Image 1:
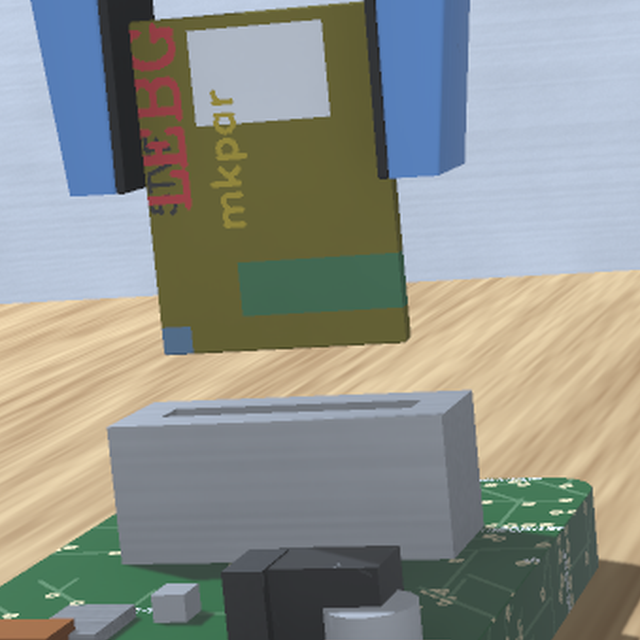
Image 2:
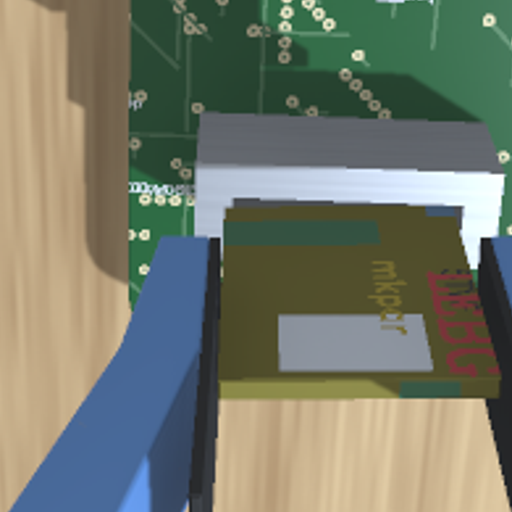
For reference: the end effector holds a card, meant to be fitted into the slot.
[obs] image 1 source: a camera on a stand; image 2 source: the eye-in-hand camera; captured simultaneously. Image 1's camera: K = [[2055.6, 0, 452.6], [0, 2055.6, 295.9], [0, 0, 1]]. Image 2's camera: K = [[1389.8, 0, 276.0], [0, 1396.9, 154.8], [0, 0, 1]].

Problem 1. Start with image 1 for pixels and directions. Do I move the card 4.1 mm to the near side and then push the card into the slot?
No. That move goes the wrong way. Twist the card 3° clockwise, as seen from its rear end. Shift the card 4.1 mm to the far side. Then guide it straight in.

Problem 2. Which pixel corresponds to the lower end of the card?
(286, 347)

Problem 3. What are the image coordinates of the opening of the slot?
(290, 408)

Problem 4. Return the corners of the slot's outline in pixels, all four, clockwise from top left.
(161, 417), (176, 408), (421, 399), (411, 407)

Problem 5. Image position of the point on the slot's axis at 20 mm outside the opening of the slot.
(270, 205)

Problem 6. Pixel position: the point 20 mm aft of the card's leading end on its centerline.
(266, 139)

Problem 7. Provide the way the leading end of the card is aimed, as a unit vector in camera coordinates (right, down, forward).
[0.09, 0.99, 0.14]

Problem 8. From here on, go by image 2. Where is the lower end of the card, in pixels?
(338, 214)

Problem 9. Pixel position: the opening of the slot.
(347, 217)

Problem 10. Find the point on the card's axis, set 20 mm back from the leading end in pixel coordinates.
(350, 314)

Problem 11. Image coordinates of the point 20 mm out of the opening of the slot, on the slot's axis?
(359, 312)

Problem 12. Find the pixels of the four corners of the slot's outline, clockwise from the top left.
(232, 197), (464, 205), (460, 236), (230, 228)

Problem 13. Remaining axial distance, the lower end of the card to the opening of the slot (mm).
6.7 mm

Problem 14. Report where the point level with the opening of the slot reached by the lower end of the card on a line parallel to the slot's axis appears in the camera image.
(334, 185)

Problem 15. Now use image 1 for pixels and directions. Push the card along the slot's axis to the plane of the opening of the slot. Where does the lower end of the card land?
(293, 416)

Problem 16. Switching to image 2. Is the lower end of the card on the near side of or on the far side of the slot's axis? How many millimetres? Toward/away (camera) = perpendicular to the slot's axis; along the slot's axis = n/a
Near side, 4.0 mm

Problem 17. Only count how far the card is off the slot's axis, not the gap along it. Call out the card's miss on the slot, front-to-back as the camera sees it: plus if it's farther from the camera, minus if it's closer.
-4.0 mm
